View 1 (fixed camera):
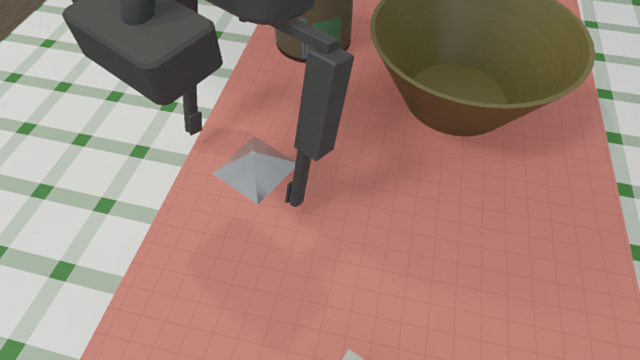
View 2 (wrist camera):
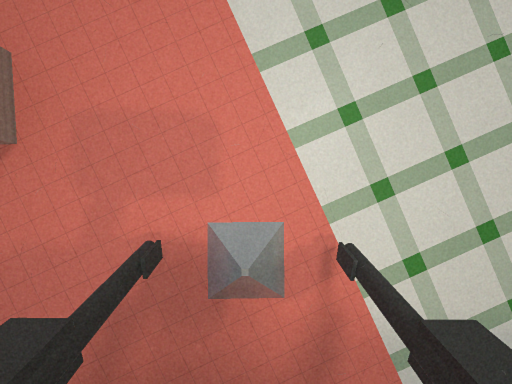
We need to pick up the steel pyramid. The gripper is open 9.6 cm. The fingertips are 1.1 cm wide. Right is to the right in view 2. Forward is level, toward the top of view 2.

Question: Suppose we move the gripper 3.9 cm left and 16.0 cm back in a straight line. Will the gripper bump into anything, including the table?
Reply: Yes
